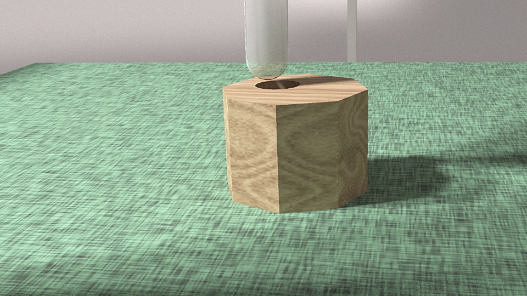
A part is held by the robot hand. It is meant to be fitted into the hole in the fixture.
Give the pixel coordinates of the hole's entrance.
(277, 84)
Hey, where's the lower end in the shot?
(267, 79)
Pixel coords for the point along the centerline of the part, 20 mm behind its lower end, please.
(266, 43)
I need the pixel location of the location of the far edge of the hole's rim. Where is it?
(277, 80)
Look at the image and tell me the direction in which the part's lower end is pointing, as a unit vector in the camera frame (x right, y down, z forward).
[0.02, 0.97, 0.25]
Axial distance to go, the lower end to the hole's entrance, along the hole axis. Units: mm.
2.7 mm
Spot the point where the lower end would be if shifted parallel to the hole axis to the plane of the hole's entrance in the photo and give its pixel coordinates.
(267, 84)
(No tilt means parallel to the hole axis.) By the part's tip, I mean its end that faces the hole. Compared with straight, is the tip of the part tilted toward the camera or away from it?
The tip is tilted 2° toward the camera.
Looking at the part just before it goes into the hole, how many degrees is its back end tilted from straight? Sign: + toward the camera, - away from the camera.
-2°
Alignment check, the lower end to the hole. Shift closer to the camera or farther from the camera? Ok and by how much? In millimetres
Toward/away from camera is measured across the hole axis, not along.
Unclear from this view: probably between 4.0 mm closer and 8.0 mm farther. I'd look again from closer, or from another side.
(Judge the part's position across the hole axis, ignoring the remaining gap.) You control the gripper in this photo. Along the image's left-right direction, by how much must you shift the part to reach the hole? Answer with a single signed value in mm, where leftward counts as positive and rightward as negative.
-5.4 mm
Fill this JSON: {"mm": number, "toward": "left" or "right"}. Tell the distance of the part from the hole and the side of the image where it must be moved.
{"mm": 5.4, "toward": "right"}
